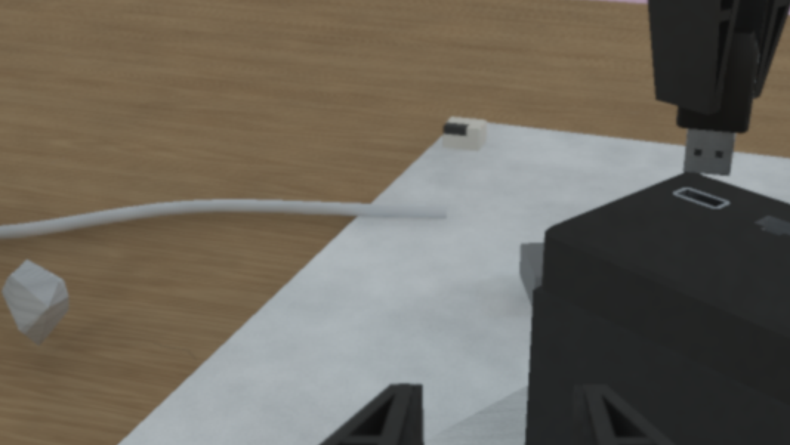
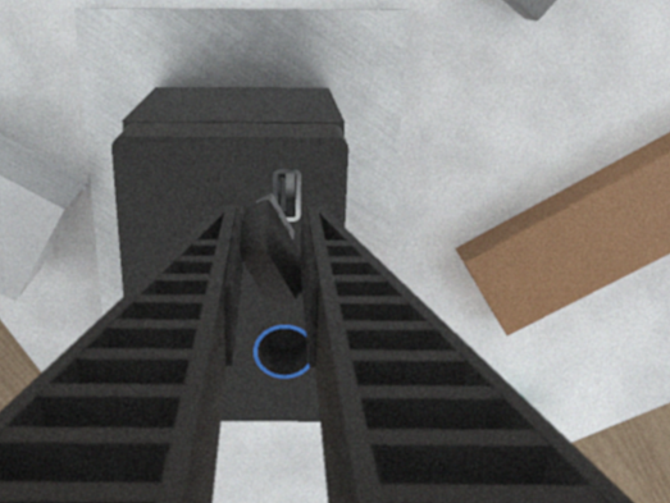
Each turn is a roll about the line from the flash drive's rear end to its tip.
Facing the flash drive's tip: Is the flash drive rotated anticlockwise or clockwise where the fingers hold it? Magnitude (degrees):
29° clockwise

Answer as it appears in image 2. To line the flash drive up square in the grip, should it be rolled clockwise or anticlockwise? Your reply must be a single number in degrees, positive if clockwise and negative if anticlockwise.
29

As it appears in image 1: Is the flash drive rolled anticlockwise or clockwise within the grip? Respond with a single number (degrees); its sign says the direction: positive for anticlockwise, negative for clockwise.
29
